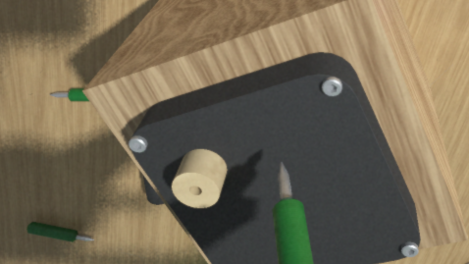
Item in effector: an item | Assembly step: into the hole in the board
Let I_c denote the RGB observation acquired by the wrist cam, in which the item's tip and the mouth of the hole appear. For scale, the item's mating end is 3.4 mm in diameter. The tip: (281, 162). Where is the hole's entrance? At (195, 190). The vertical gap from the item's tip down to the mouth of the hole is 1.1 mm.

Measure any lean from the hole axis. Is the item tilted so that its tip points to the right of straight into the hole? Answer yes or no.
no

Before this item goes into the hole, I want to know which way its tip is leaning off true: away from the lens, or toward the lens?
Toward the lens

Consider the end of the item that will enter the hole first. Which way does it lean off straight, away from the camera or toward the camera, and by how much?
Toward the camera, 4°

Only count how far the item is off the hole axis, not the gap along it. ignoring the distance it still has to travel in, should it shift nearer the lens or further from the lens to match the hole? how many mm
further from the lens, 23 mm

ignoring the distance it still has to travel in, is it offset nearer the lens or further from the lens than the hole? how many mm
nearer the lens, 23 mm
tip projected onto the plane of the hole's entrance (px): (281, 159)
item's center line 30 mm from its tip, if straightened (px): (265, 252)
